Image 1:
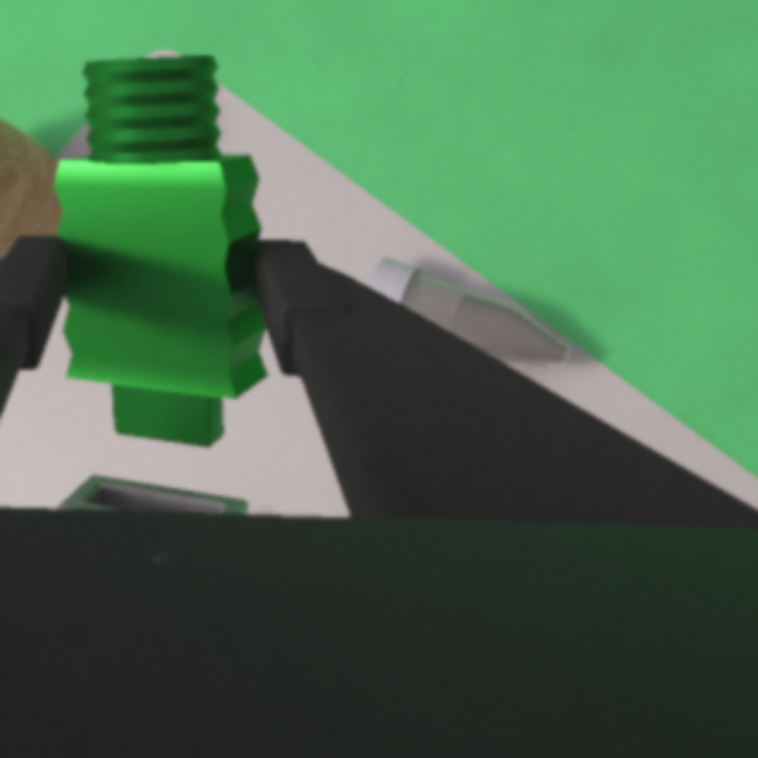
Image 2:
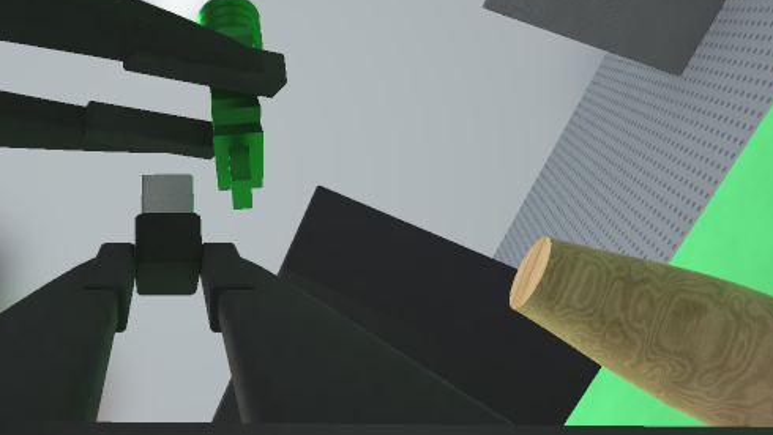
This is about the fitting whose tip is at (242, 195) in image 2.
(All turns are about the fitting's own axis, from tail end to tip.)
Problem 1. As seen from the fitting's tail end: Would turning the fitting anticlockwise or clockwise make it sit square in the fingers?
Anticlockwise
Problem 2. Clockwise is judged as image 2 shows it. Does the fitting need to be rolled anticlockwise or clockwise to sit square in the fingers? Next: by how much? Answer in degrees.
Clockwise, 28 deg
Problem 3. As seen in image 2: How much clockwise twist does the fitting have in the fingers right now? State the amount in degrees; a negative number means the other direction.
-28
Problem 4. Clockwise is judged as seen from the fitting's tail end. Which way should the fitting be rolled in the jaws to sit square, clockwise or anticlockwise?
Anticlockwise
